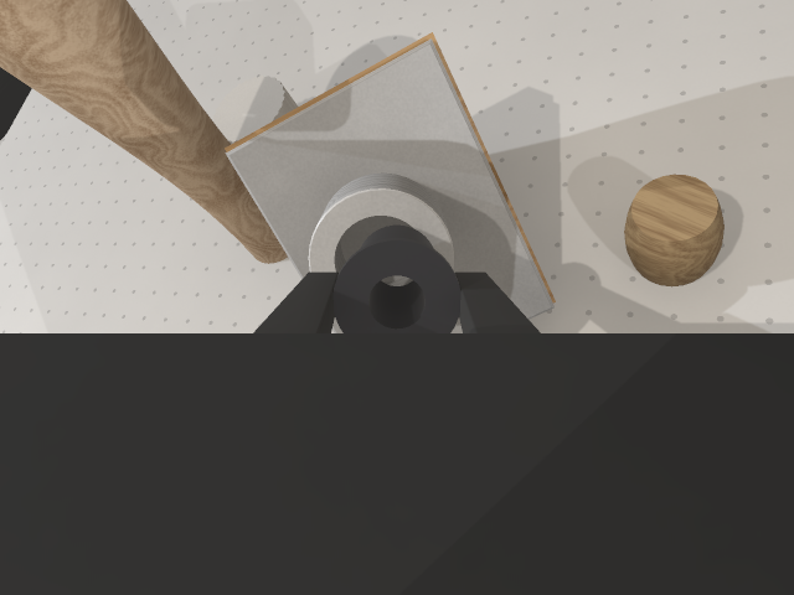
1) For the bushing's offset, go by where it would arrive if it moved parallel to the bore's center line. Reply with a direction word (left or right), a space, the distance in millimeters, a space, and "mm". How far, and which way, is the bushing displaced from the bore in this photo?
right 3.9 mm

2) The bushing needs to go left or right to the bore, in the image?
Left
